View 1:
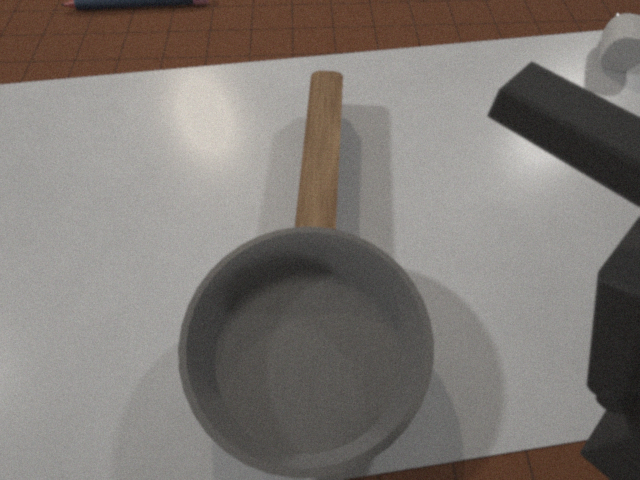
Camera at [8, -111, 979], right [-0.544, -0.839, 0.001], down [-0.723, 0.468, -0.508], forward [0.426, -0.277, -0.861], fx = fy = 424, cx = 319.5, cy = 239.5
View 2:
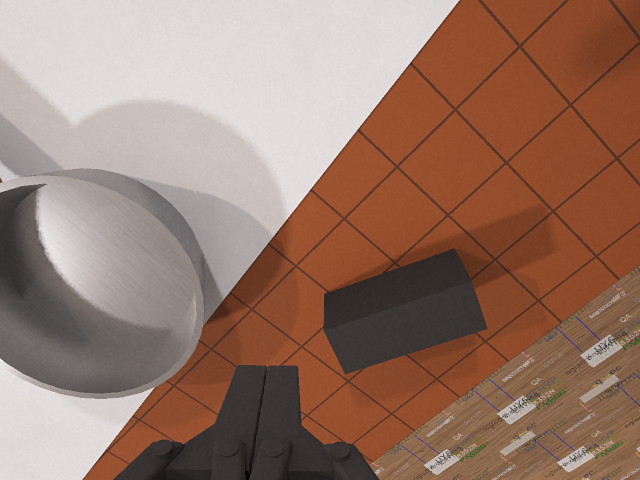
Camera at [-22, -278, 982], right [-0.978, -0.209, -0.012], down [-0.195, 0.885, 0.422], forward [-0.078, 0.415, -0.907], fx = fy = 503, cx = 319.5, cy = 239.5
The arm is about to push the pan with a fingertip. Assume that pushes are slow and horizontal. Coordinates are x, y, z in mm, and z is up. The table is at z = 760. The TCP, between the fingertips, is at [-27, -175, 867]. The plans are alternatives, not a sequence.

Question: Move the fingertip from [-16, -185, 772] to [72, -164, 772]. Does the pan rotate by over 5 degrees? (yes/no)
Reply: yes

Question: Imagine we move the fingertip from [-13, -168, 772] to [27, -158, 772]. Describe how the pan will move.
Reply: It slides along with almost no turn.

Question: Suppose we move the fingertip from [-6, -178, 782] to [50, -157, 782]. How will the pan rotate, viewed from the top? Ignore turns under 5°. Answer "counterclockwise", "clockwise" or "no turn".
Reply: no turn

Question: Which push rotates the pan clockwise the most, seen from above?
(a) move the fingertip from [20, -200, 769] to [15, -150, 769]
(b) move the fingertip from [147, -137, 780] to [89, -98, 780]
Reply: (a)

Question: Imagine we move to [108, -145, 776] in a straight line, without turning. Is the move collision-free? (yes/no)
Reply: no

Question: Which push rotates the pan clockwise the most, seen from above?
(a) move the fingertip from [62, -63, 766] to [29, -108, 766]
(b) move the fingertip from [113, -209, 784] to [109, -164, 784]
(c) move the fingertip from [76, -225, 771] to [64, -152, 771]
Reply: (c)
